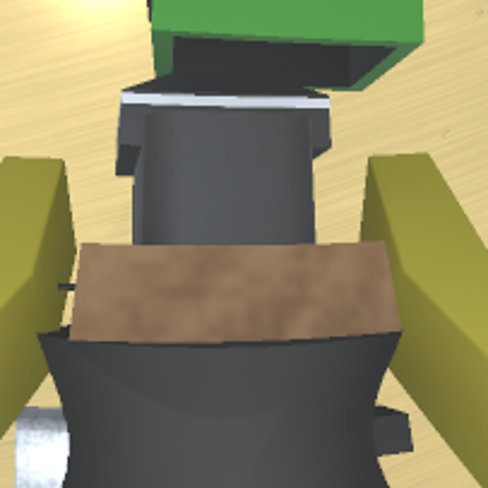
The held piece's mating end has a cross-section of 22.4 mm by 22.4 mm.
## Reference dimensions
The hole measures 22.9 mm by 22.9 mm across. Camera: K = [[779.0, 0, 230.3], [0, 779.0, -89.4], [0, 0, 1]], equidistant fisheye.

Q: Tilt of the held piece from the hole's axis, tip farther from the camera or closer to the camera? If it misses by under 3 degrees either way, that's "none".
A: Farther
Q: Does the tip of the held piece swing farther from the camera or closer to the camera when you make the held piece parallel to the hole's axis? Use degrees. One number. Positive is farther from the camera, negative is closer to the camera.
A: -4.4
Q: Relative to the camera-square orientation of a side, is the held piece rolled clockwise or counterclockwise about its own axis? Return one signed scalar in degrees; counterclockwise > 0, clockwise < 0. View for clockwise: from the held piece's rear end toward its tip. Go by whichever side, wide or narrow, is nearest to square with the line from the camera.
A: -8.2
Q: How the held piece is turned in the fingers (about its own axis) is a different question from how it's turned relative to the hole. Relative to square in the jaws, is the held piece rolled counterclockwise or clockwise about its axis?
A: Clockwise
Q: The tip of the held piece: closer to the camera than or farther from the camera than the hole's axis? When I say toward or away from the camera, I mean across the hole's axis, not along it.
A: Farther
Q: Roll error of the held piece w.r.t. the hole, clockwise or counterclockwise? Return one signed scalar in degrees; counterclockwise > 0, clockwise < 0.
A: -5.0
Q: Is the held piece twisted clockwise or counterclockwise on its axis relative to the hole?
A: Clockwise
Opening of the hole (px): (273, 66)
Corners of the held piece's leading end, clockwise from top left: (179, 70), (255, 72), (242, 92), (172, 90)
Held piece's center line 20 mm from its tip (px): (214, 246)
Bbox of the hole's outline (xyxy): [171, 36, 398, 88]
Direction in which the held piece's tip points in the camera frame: [-0.02, -0.88, 0.47]
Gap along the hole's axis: 0.7 mm
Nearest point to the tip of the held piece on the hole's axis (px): (273, 72)
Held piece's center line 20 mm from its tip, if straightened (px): (205, 246)
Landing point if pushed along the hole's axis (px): (212, 76)
